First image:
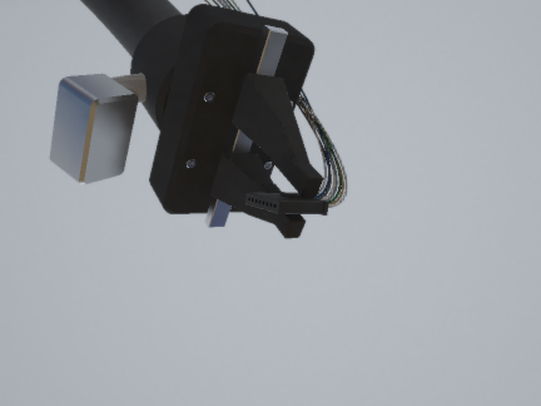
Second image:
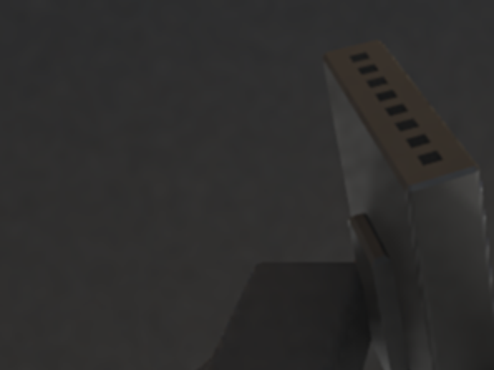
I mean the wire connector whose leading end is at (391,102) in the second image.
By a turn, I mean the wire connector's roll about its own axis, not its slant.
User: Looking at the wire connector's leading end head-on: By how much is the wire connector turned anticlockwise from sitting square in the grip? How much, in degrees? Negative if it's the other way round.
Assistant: 27
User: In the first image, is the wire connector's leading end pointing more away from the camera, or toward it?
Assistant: toward
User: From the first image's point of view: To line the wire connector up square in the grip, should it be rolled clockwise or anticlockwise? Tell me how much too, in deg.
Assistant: clockwise, 27 degrees
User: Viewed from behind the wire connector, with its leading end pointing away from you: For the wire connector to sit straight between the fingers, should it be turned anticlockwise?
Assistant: yes
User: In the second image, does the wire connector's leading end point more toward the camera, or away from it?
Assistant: toward
